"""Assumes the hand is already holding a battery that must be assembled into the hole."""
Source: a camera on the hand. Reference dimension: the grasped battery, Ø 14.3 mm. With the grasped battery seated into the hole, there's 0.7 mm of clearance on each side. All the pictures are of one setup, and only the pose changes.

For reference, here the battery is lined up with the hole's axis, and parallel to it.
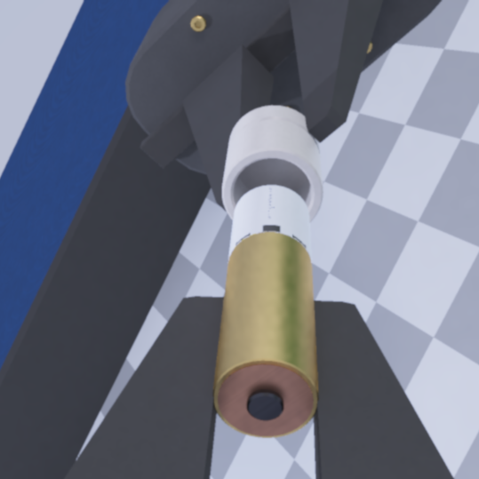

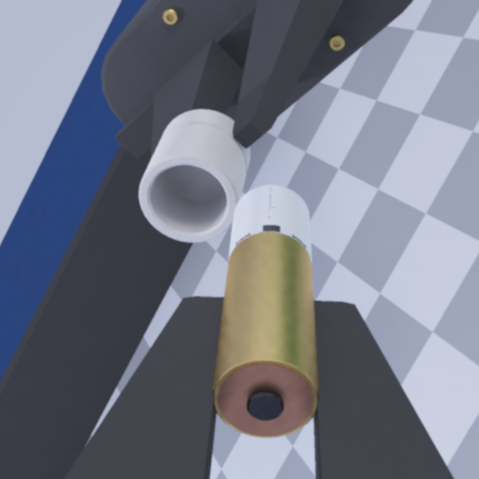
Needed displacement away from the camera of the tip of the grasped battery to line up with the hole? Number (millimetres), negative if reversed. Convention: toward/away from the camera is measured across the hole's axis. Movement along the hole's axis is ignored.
5.5
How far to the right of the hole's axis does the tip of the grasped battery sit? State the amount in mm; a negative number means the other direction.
16.5
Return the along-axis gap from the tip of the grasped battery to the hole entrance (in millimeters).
7.2

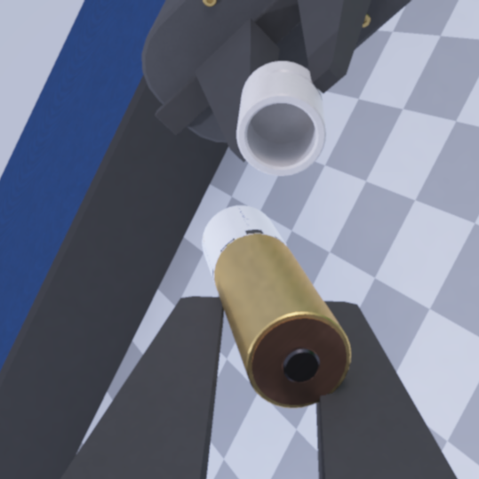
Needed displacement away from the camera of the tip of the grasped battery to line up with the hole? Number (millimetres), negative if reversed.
-6.7
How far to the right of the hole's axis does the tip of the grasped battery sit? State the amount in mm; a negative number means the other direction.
-7.5
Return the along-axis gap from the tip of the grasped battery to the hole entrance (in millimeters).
35.2

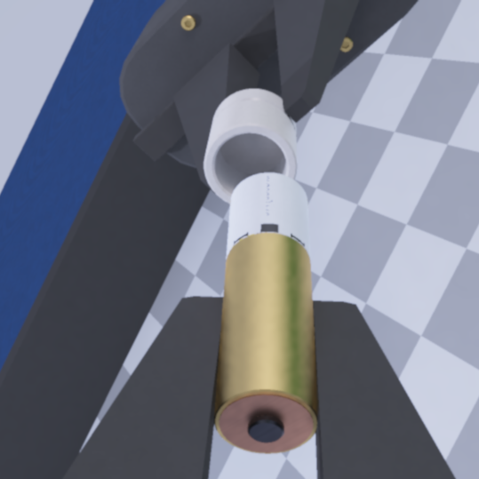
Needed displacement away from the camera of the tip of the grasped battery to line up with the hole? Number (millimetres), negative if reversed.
4.4
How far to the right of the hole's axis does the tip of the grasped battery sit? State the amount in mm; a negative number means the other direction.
4.2
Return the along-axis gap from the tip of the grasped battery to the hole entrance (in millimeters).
24.7
